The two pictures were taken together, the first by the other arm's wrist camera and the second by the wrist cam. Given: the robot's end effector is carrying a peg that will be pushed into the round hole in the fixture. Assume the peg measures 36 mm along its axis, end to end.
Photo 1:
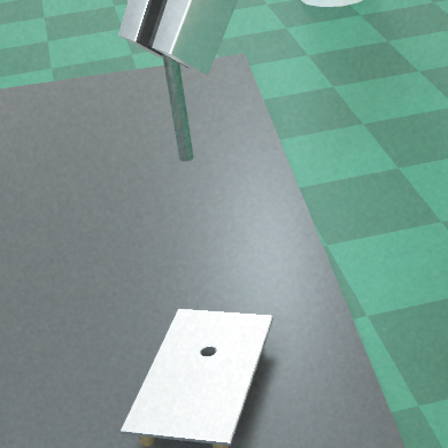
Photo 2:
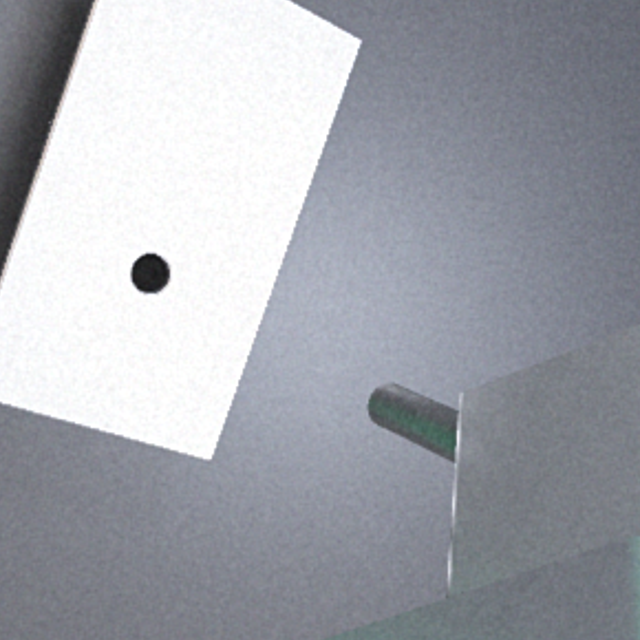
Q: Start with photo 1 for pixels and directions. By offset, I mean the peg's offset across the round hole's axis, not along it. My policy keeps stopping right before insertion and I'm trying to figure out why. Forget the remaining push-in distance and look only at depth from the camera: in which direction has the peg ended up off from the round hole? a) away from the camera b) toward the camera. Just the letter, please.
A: a

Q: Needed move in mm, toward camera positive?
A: 1.5 mm

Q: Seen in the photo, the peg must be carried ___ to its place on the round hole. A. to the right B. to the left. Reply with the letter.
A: B

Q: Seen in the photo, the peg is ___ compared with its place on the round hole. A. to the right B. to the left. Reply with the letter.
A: A

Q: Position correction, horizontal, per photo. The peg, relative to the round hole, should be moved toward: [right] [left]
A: Left
